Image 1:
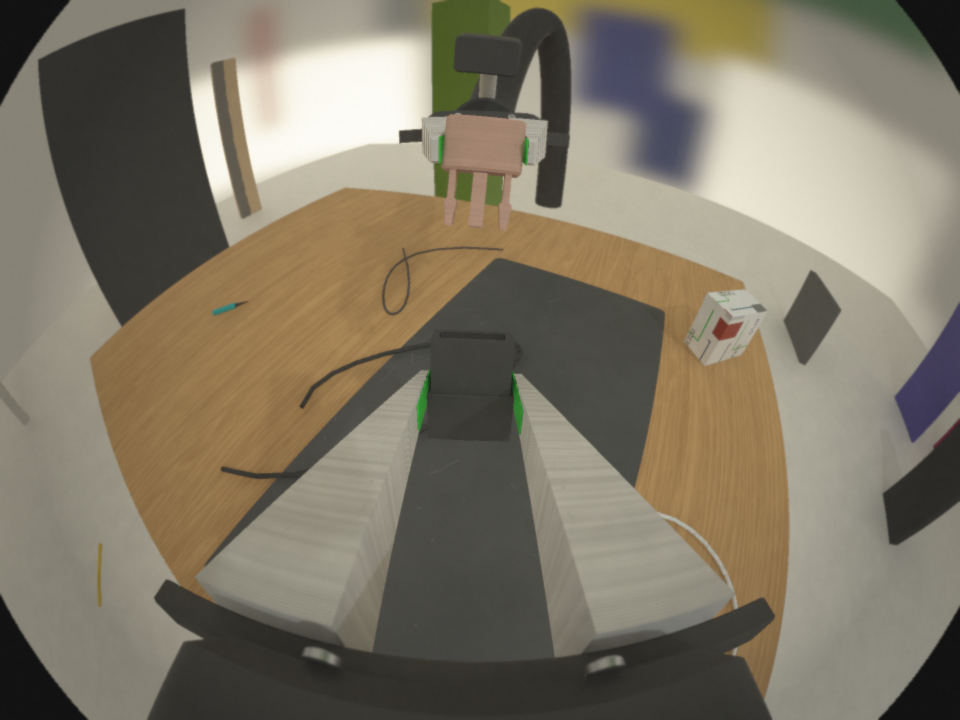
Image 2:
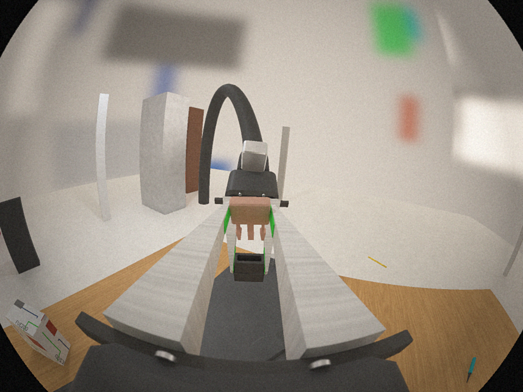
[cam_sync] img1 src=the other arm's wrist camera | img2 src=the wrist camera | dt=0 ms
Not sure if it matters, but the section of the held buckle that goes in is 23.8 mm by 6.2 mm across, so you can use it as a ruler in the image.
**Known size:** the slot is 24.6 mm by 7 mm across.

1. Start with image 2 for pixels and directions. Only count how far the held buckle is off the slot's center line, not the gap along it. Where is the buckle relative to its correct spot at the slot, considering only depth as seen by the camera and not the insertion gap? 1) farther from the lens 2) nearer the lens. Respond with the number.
2
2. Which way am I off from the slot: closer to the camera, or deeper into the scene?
Closer to the camera.
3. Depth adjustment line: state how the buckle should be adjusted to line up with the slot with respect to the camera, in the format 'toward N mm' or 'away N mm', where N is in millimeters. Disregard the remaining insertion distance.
away 4 mm
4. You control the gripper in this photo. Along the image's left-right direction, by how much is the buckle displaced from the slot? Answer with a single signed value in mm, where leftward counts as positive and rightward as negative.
-1 mm
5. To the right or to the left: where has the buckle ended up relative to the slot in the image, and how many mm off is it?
To the right, 1 mm
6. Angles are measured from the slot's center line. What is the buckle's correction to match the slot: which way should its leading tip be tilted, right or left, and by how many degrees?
Left, 3 degrees
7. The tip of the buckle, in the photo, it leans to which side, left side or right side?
right
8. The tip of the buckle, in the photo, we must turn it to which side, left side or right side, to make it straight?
left
